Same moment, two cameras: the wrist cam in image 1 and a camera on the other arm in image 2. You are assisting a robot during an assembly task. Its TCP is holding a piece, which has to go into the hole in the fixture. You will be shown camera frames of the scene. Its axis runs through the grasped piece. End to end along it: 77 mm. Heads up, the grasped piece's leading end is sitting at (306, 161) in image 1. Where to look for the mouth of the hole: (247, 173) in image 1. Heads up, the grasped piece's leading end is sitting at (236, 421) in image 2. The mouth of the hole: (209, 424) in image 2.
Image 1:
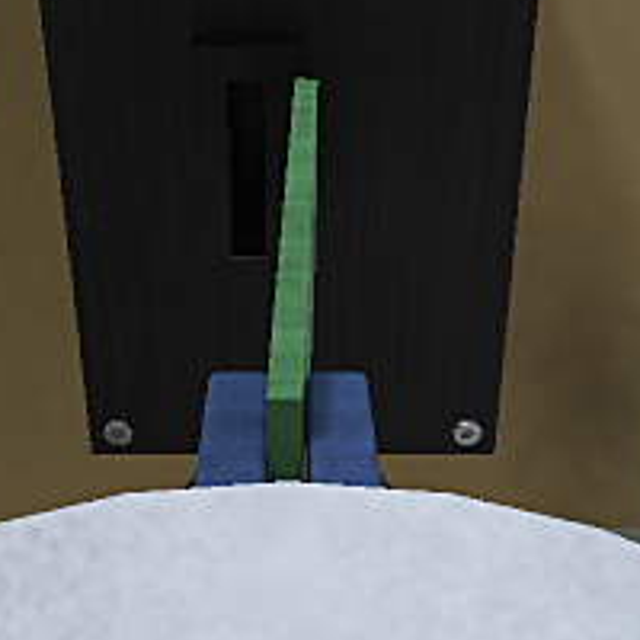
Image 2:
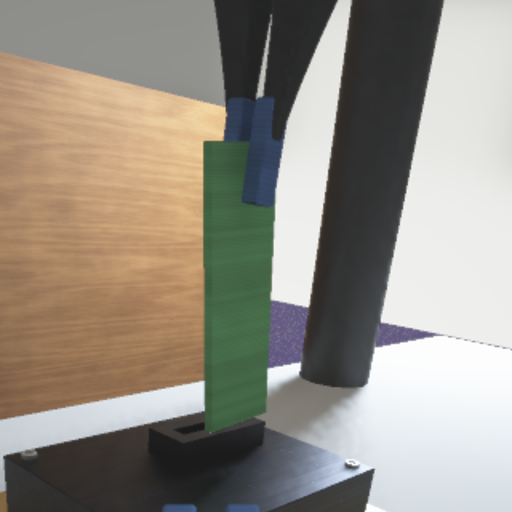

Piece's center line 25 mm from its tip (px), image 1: (301, 241)
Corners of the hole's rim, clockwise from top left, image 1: (226, 83), (262, 83), (266, 256), (232, 256)
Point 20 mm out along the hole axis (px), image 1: (240, 222)
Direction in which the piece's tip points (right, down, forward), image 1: [0.04, -0.58, 0.82]
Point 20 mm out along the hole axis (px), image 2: (214, 363)
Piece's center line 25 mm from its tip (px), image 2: (237, 342)
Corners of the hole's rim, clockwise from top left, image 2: (172, 429), (232, 415), (243, 419), (184, 434)
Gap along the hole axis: 3.2 mm
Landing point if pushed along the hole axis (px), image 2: (235, 430)
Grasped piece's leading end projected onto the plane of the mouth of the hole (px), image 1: (306, 154)
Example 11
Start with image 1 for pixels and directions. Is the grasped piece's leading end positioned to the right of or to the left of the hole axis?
Right
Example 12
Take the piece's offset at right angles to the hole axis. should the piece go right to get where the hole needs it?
no
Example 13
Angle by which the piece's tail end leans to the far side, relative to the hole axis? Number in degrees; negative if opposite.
+5
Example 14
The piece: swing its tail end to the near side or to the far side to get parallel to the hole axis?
Near side
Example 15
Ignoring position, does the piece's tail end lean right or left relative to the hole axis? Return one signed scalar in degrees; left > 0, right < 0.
+1
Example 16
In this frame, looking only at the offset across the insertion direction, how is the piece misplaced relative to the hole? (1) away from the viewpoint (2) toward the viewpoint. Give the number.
2
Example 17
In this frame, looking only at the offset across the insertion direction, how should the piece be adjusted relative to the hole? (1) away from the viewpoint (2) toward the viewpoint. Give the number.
1
